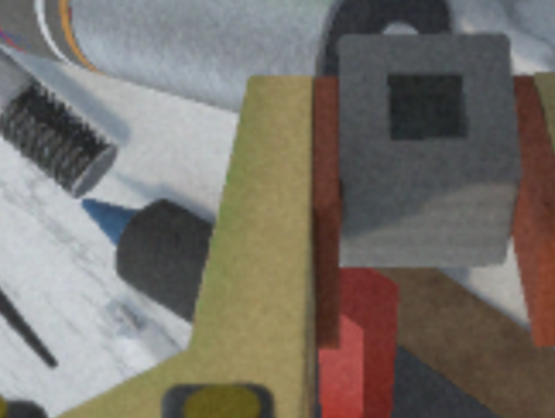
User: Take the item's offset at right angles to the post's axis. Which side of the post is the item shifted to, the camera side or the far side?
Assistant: The far side, 1.5 mm.
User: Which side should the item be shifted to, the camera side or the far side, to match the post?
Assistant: The camera side, 1.5 mm.
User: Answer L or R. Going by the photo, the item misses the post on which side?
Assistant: R
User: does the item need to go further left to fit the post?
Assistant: yes
